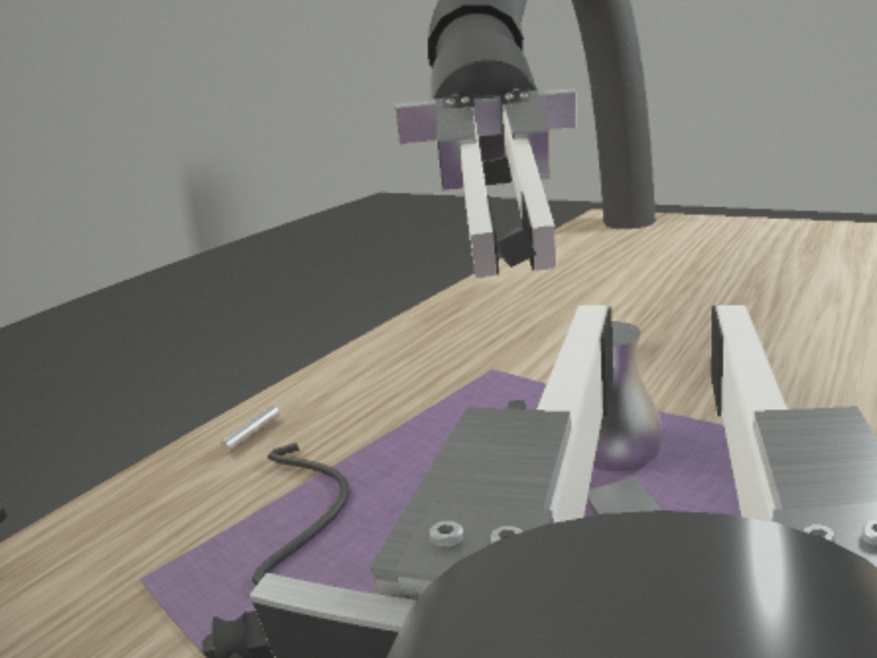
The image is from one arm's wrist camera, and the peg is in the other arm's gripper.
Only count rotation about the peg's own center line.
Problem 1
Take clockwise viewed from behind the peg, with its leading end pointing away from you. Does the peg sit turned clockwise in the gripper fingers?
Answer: yes
